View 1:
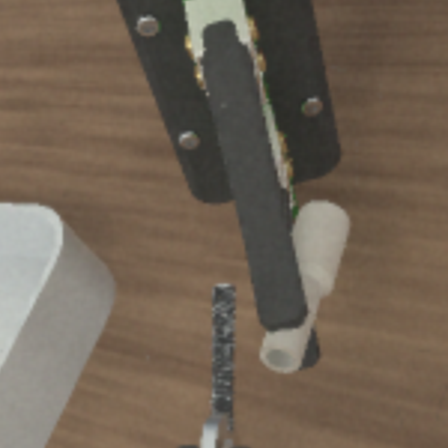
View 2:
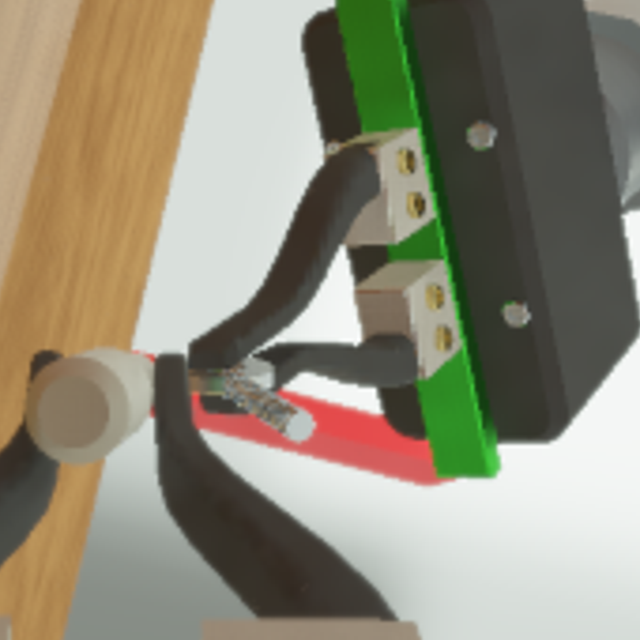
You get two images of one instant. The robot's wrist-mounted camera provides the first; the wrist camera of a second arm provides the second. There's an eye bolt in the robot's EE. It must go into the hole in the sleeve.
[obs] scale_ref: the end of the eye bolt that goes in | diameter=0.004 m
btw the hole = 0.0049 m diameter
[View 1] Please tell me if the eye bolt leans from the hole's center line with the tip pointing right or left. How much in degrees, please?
Left, 18°
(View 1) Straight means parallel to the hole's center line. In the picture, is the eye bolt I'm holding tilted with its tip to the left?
Yes
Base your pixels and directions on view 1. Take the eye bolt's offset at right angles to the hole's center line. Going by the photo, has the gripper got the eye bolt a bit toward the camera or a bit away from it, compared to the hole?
A bit toward the camera, 17.2 mm.
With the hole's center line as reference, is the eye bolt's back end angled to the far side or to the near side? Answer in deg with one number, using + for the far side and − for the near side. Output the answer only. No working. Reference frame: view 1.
21
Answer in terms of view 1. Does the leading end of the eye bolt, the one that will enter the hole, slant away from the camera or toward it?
toward
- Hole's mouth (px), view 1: [280, 358]
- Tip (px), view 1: [224, 287]
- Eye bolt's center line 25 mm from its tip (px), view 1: [222, 441]
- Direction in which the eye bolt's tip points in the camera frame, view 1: [0.02, -0.97, 0.26]
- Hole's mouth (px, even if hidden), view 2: [131, 382]
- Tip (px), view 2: [300, 426]
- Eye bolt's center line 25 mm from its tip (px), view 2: [225, 379]
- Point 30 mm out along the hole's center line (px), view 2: [160, 366]
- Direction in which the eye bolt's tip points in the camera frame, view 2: [0.29, 0.09, -0.95]
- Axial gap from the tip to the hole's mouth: 0.0034 m
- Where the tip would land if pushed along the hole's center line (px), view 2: [299, 429]
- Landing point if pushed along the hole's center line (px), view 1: [230, 272]
